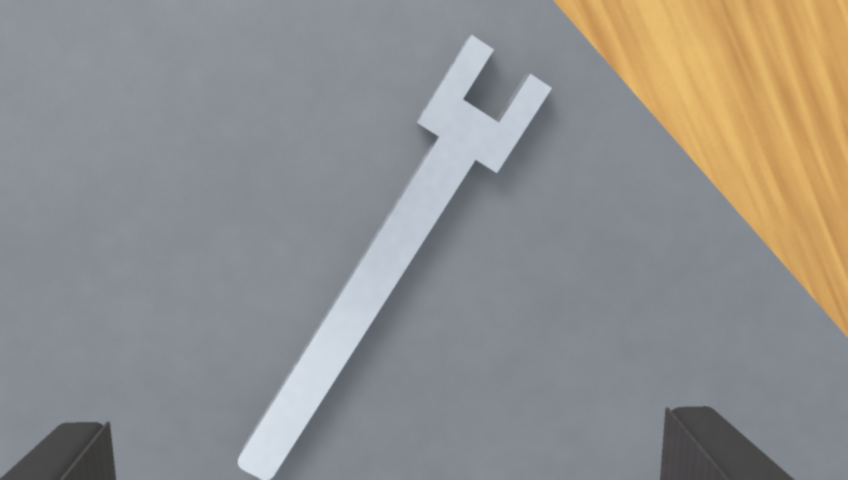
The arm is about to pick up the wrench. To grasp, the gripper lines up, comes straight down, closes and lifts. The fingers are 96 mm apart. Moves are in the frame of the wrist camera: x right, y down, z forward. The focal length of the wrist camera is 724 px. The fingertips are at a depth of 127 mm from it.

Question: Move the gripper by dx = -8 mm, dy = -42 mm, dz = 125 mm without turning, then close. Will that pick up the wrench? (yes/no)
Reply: yes
